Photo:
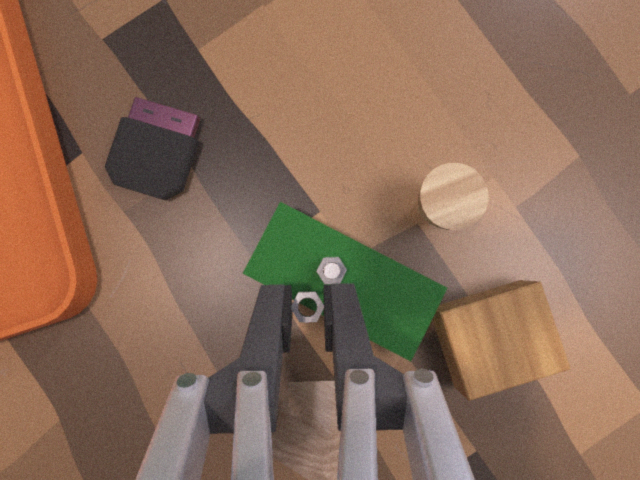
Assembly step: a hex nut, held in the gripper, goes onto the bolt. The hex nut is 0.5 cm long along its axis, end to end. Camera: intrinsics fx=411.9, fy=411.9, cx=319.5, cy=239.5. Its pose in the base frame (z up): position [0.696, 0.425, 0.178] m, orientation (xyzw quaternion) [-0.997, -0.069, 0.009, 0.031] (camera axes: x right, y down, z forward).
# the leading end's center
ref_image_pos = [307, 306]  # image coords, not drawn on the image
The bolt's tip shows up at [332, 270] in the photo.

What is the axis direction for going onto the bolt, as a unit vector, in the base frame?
[0.00, 0.00, -1.00]

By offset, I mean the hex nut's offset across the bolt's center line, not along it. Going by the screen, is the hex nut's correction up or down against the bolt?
The correction is up on the screen.

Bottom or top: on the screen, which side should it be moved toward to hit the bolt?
top

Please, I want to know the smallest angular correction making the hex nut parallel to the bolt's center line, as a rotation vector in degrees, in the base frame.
[3, 0, 0]

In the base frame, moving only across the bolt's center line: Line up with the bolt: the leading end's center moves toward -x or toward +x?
+x

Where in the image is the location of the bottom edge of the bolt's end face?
[332, 279]

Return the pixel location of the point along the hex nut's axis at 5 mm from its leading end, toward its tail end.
[307, 307]

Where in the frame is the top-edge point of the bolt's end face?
[332, 262]

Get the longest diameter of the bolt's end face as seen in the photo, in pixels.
17 px

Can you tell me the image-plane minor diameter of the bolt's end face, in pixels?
16 px

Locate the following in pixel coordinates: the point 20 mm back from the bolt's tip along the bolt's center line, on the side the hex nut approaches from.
[333, 271]

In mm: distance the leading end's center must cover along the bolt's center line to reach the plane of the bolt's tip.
Unclear when looking along the axis: about 0 to 15 mm. A side view would help.

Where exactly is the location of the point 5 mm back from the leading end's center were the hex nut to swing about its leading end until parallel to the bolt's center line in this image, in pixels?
[307, 307]

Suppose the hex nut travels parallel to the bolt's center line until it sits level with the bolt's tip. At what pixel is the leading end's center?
[308, 305]

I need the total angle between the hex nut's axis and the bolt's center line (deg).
2.7°
